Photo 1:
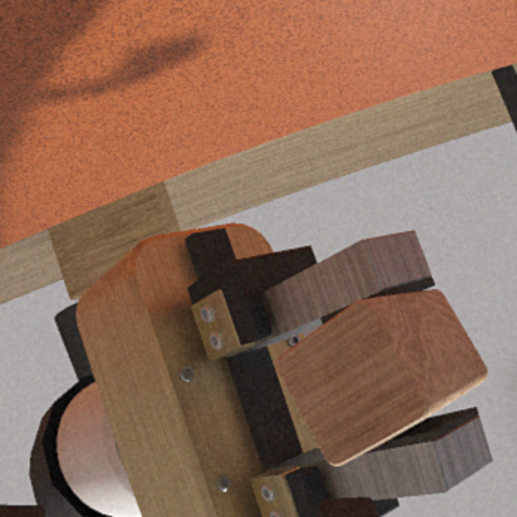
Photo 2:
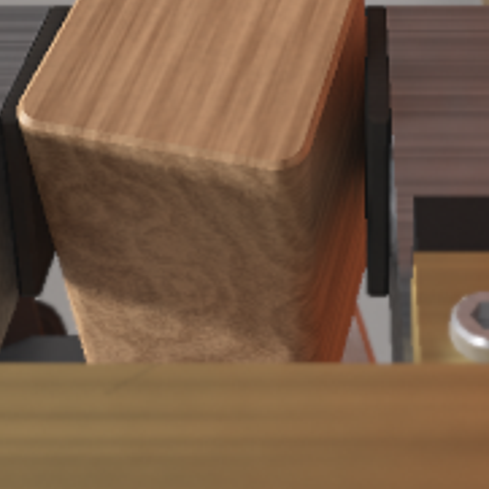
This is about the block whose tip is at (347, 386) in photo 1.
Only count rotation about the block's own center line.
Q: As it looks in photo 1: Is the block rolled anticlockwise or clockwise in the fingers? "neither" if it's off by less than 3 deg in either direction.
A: Anticlockwise
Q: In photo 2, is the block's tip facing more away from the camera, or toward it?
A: Away
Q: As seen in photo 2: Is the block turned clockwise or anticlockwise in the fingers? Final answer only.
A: Clockwise
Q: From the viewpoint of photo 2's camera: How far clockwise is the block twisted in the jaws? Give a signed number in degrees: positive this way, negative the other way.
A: 13
